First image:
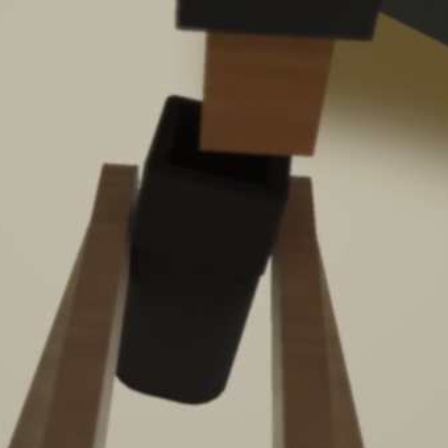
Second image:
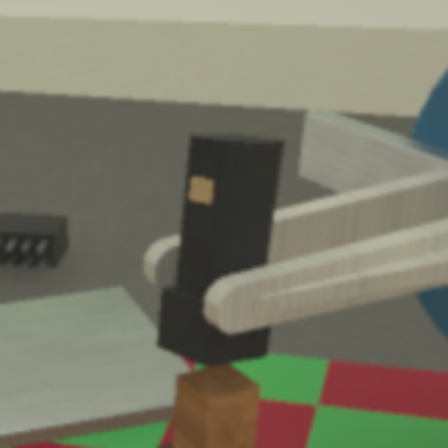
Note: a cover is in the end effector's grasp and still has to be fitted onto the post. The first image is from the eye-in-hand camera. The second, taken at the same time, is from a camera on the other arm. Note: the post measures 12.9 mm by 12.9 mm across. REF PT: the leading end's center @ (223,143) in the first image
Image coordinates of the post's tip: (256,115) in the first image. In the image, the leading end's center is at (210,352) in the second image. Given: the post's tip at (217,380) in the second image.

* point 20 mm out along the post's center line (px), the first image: (243,223)
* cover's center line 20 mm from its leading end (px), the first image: (195,259)
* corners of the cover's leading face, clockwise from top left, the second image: (153,346), (216,338), (269,357), (205,367)
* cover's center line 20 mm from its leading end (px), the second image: (222,253)
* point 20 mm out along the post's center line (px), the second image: (225,289)
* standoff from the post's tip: 4.9 mm
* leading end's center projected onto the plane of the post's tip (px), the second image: (209,373)
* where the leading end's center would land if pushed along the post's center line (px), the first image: (226,114)

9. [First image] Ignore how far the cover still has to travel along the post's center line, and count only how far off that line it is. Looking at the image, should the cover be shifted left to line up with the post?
No

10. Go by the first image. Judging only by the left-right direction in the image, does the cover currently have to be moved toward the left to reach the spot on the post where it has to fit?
No

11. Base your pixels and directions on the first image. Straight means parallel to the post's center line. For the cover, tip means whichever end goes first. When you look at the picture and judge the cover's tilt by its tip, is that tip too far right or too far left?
The tip is too far right.

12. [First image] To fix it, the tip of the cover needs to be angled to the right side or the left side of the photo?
It needs to be angled to the left side.

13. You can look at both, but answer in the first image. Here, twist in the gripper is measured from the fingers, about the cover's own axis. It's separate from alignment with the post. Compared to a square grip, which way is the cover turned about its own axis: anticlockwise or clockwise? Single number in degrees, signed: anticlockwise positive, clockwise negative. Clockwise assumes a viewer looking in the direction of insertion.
+6

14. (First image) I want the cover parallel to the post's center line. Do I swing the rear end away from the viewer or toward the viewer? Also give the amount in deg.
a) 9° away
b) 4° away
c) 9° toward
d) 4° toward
a

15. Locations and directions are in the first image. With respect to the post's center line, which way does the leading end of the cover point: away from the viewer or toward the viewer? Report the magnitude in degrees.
9° away

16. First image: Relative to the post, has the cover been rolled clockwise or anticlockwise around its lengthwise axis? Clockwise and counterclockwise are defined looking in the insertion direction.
anticlockwise

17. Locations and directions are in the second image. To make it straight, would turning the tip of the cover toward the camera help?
No

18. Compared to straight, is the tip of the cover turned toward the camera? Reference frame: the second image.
Yes
